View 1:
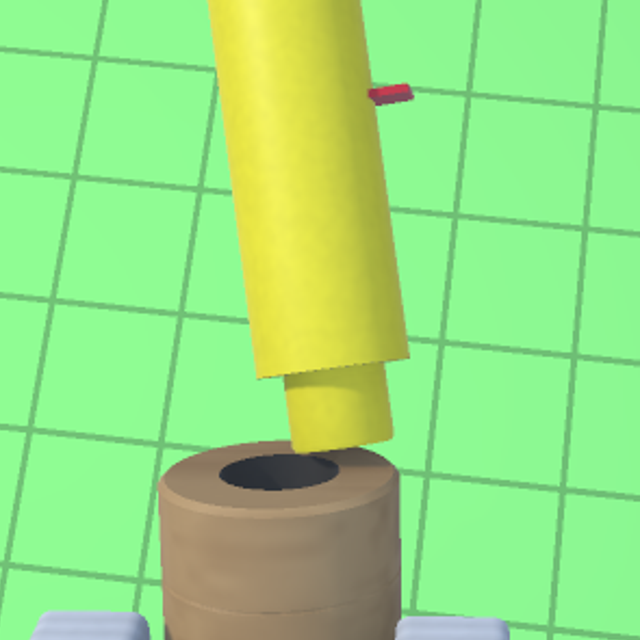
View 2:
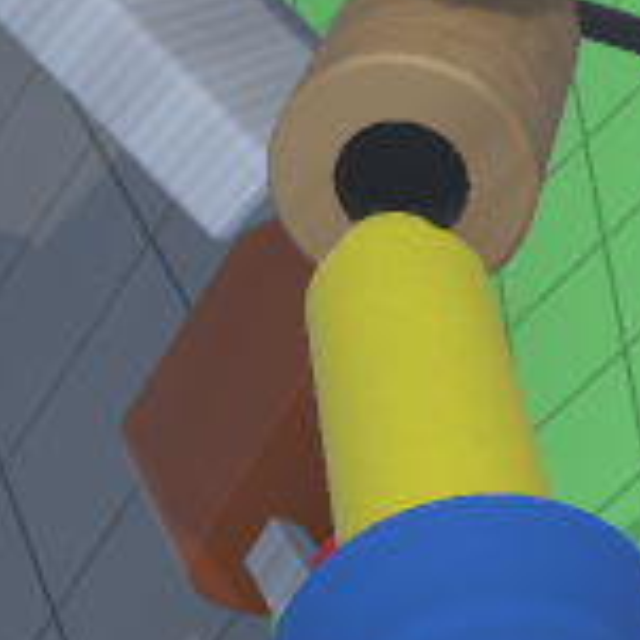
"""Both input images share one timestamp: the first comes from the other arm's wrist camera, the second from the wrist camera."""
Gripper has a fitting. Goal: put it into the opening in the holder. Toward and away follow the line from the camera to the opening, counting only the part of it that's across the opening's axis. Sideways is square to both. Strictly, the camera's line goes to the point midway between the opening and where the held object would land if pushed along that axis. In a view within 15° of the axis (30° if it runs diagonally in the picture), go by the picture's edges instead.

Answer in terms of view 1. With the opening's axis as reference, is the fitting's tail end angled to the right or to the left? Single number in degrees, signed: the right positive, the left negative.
-6
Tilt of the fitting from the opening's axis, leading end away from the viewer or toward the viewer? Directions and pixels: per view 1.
Toward
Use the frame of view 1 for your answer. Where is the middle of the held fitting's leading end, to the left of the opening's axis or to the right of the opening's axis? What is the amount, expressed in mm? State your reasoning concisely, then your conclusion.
Leading end at x=344, y=445, opening at x=279, y=471
Gap along the axis ≈ 0.9 mm
Pushed straight in, it lands at x=344, y=460
Its miss has a component of 64.7 px to the right
Scale that way ≈ 16.34 px/mm
Offset = 64.7 / 16.34 = 4.0 mm
So: Right, 4.0 mm
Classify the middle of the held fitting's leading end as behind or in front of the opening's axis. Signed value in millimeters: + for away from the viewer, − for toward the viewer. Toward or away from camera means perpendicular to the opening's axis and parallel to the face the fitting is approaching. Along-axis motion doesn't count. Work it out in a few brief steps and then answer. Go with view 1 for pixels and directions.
View 1: leading end at x=344, y=445, opening at x=279, y=471
View 2: leading end at x=391, y=262, opening at x=401, y=182
Let g be the gap along the axis, d the offset away from view 1's camera, and s the offset to the right in view 1
s ≈ 4.0 mm
In view 1 it looks 1.4 mm out along the axis: 0.95 g + 0.3 d - 0.01 s = 1.4
In view 2 it looks 1.1 mm across the axis (right is positive): 0.98 d - 0.19 s = 1.1
Solving: g = 0.9 mm, d = 1.9 mm
So: 1.9
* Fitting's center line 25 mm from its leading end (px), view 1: x=291, y=54
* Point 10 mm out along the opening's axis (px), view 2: x=368, y=262
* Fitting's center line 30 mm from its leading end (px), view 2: x=456, y=576
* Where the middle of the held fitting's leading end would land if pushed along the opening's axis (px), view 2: x=394, y=255
